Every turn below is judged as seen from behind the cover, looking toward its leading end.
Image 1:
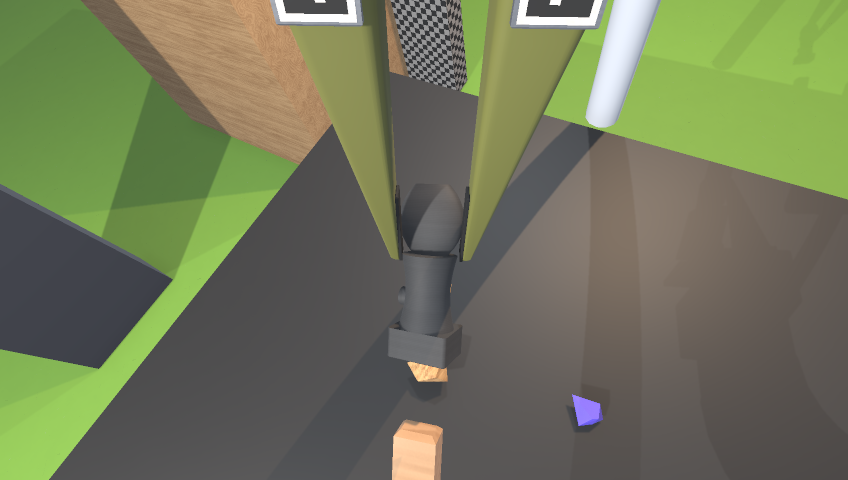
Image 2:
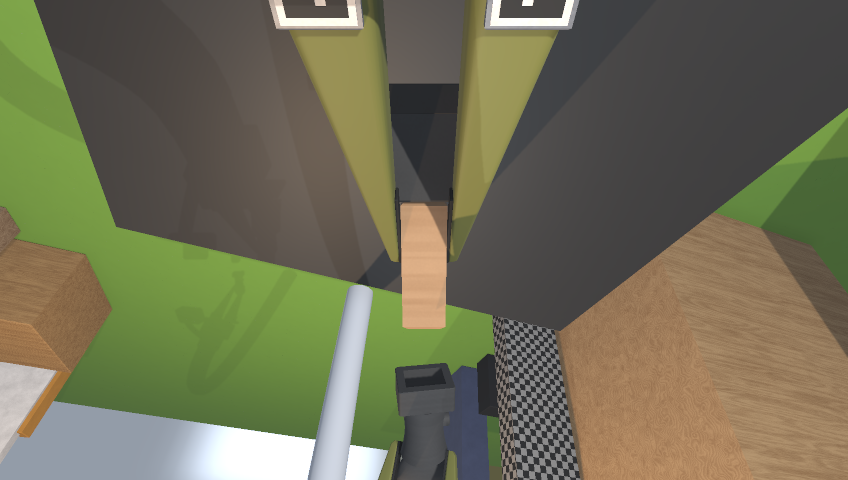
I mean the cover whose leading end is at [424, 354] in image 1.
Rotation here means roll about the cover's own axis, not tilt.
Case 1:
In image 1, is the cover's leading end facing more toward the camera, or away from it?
Away
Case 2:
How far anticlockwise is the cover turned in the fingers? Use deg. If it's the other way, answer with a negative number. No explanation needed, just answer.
-24
